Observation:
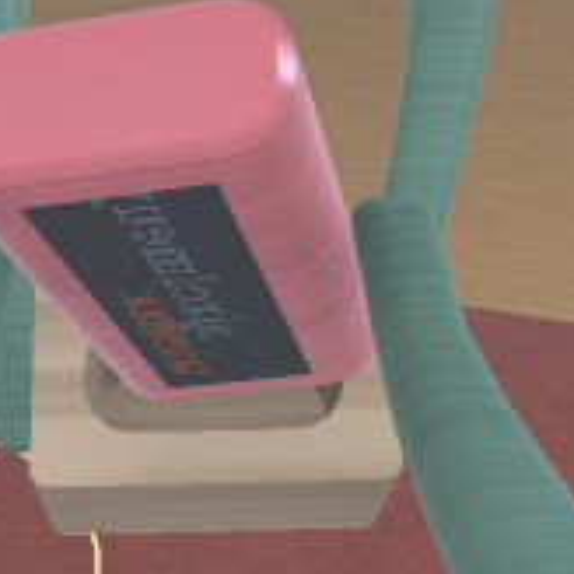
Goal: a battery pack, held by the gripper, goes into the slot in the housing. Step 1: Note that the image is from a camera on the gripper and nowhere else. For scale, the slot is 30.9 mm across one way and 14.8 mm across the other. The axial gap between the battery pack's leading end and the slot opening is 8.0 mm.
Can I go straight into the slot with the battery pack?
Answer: Not yet. Swing the battery pack's rear end 13° to the right, pivoting on its leading end. Move the battery pack 3.7 mm to the left and 1.7 mm nearer to the camera. Then slide it straight in.

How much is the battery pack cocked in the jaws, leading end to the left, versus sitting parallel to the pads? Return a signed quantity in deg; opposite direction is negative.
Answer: -13

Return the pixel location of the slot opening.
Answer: (213, 371)

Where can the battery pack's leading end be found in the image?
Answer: (247, 336)

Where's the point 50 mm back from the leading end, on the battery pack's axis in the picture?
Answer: (123, 128)

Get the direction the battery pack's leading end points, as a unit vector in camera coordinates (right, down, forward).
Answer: [0.23, 0.40, 0.88]

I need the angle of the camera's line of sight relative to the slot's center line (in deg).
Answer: 19°

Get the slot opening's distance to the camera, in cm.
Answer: 15.9 cm

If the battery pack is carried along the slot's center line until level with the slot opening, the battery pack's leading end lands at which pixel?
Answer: (244, 359)
